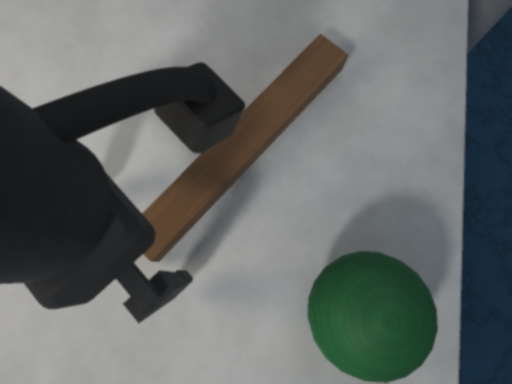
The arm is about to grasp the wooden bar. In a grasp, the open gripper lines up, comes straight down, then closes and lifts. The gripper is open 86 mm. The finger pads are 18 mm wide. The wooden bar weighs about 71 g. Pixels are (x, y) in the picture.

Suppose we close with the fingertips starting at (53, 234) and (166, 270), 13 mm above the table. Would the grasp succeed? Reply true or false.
false
